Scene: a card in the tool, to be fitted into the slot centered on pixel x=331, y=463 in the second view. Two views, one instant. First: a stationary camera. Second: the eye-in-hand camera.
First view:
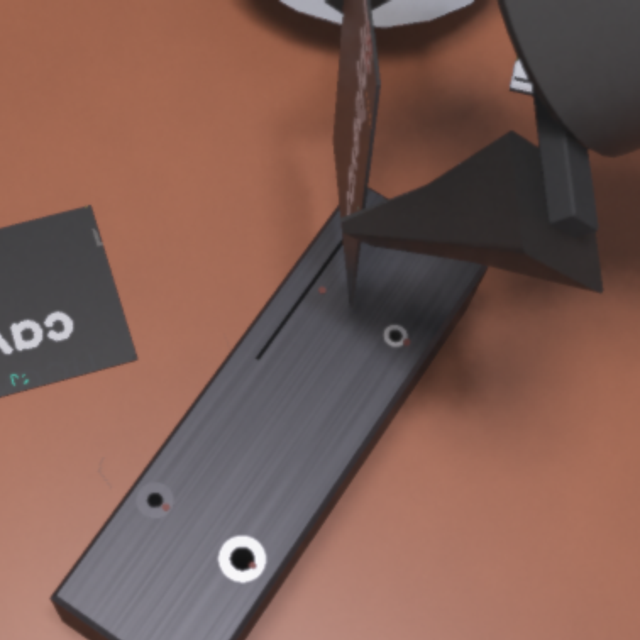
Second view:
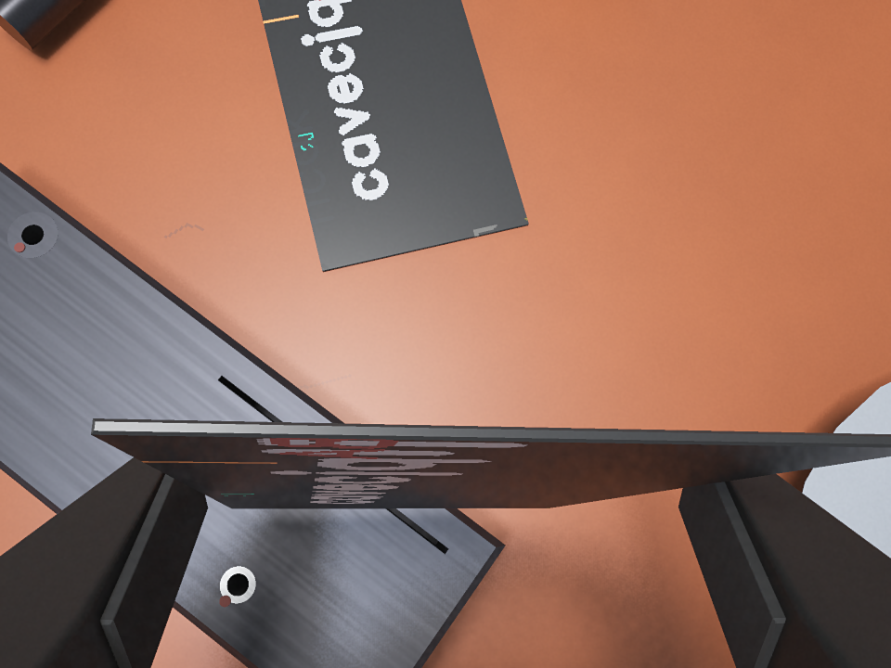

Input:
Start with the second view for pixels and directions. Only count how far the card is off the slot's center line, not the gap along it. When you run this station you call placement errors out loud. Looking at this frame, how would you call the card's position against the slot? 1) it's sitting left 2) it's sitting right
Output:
2
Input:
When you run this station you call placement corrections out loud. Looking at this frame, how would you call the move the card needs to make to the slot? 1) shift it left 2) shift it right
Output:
1
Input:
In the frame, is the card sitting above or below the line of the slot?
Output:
Below
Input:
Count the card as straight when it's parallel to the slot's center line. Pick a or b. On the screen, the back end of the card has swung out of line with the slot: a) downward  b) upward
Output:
b
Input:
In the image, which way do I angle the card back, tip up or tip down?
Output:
Tip up
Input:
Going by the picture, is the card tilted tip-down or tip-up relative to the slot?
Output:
tip-down
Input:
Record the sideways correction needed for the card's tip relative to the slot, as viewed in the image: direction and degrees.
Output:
Right, 7°
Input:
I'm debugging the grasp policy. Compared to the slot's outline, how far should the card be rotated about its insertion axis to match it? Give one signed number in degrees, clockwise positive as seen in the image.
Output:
37°
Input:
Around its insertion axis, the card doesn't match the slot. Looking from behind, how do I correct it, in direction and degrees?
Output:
Clockwise by 37°
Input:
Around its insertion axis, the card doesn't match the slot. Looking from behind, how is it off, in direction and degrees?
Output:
Counter-clockwise by 37°
